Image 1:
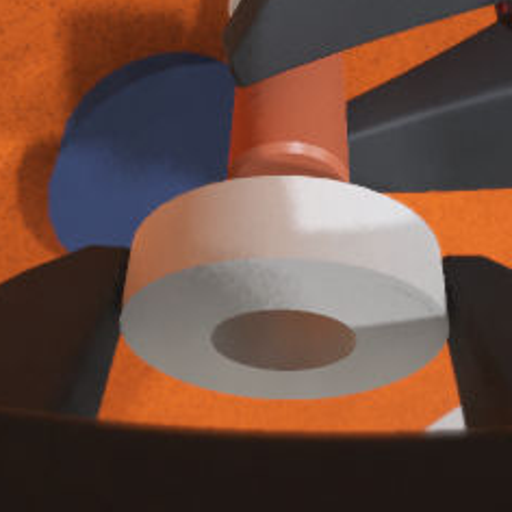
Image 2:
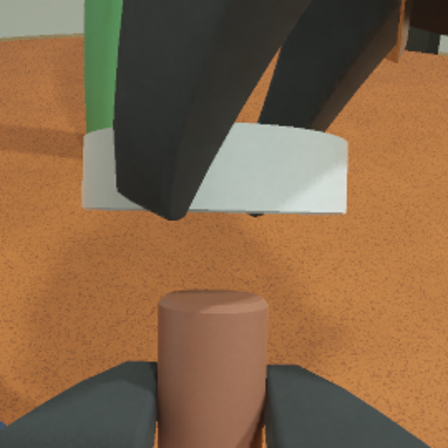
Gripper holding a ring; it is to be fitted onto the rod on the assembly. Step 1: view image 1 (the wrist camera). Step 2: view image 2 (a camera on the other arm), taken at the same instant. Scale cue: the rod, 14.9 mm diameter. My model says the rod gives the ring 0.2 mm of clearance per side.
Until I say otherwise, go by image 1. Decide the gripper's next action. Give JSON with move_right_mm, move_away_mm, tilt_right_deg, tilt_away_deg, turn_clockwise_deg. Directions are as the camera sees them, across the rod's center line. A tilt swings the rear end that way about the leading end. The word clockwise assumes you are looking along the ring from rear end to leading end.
{"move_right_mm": 0.0, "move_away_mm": -0.2, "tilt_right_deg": 0, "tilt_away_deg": 0, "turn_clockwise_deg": 0}
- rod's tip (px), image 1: [287, 187]
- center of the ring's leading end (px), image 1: [285, 268]
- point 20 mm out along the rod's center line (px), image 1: [284, 337]
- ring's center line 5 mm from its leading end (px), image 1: [284, 307]
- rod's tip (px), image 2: [213, 296]
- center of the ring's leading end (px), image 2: [214, 211]
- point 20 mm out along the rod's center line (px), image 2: [216, 145]
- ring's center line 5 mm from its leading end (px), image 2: [214, 173]
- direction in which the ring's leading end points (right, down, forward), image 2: [-0.02, 0.99, 0.10]
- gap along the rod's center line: 11.4 mm
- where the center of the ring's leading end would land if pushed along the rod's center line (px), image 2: [212, 296]
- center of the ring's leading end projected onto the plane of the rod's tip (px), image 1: [287, 188]
